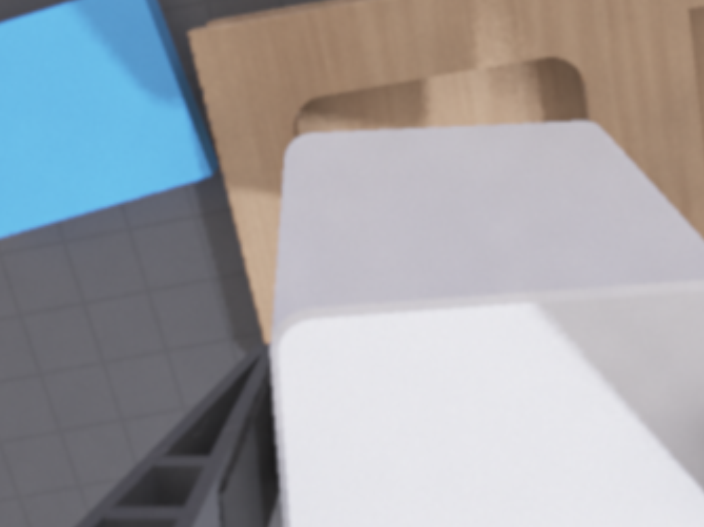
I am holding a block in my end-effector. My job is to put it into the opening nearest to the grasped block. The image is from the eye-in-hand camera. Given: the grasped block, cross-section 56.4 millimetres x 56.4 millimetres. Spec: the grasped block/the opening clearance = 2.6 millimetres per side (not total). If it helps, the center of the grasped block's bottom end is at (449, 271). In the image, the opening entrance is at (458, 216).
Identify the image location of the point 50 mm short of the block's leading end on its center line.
(503, 450)

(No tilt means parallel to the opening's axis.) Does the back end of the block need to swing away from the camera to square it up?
No

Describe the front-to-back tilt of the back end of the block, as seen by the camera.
Leaning away from the camera

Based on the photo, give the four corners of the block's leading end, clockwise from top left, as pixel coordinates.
(288, 137), (602, 123), (586, 386), (305, 411)

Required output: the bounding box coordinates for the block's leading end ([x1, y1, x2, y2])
[288, 123, 602, 411]

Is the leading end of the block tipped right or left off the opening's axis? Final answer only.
left

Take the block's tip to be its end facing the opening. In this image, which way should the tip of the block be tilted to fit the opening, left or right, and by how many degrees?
Right, 9.1 degrees

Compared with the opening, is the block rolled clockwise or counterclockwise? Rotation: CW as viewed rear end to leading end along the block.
clockwise

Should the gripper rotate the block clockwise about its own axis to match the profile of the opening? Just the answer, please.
no

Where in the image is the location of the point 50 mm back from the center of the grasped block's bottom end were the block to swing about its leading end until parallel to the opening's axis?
(443, 421)

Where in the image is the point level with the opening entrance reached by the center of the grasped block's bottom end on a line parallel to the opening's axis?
(451, 217)
